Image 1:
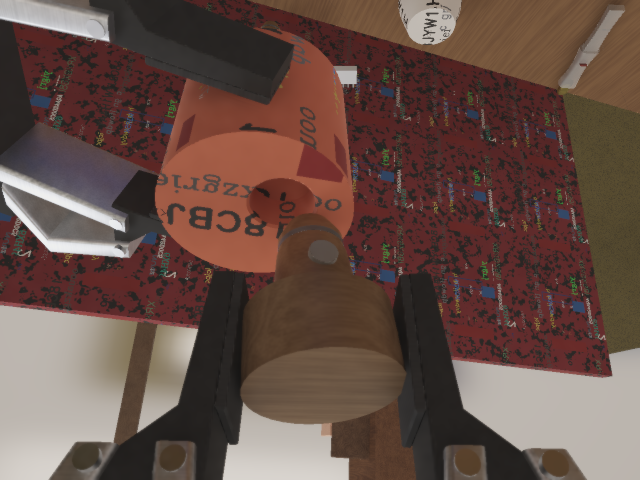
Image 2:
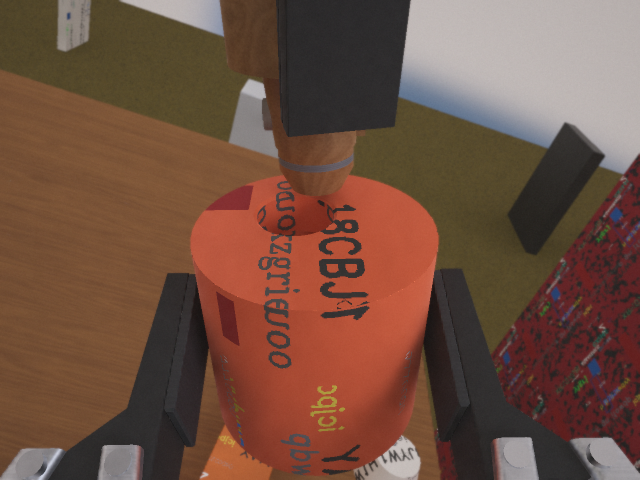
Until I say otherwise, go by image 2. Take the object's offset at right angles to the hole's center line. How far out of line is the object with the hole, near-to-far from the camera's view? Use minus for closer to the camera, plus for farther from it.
+8.5 mm

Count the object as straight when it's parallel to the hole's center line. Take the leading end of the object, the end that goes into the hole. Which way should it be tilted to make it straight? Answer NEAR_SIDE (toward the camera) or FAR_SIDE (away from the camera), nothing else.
FAR_SIDE

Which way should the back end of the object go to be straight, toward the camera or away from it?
Toward the camera, by 3.3°.

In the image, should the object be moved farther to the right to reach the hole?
No

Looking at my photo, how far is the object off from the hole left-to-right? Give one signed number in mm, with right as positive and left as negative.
+5.3 mm

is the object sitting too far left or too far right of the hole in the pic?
too far right
